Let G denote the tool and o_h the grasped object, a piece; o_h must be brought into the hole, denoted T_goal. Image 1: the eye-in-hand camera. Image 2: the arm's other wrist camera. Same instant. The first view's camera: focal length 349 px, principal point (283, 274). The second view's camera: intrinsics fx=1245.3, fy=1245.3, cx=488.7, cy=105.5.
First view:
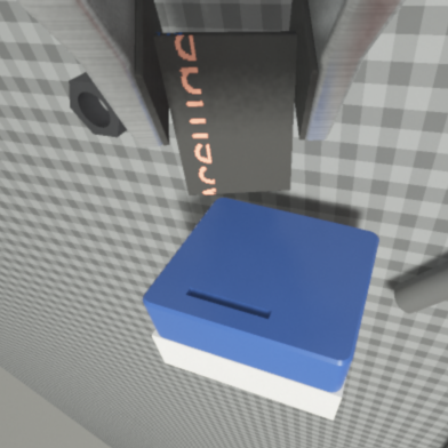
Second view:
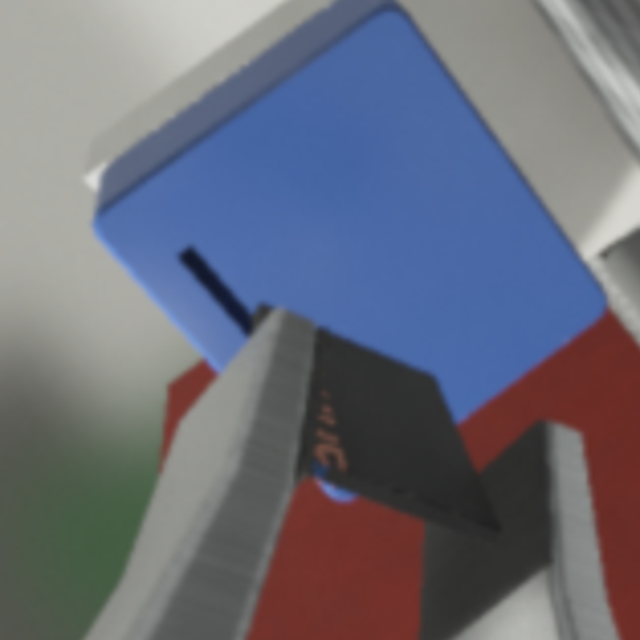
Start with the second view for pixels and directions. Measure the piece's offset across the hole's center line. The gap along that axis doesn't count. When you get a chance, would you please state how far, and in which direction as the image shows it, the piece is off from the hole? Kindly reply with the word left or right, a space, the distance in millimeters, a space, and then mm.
right 12 mm
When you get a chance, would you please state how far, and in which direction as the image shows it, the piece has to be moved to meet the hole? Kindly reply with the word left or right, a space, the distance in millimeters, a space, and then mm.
left 12 mm
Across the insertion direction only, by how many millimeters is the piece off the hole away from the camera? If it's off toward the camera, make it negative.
-6 mm
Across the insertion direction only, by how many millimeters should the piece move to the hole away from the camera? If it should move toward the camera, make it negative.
+6 mm
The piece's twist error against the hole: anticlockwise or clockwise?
The twist error is anticlockwise.
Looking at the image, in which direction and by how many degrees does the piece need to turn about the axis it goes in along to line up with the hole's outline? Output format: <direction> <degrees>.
clockwise 25
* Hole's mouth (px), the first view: (228, 302)
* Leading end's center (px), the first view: (240, 190)
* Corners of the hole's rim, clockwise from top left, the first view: (190, 287), (271, 311), (268, 319), (185, 294)
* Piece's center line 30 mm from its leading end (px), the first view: (227, 46)
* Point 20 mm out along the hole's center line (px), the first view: (219, 251)
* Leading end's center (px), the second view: (345, 346)
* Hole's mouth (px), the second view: (238, 313)
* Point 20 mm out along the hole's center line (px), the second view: (248, 383)
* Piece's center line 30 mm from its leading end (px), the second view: (388, 487)
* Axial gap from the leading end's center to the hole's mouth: 28 mm
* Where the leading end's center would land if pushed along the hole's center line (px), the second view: (318, 255)
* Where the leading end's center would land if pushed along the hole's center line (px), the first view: (246, 268)
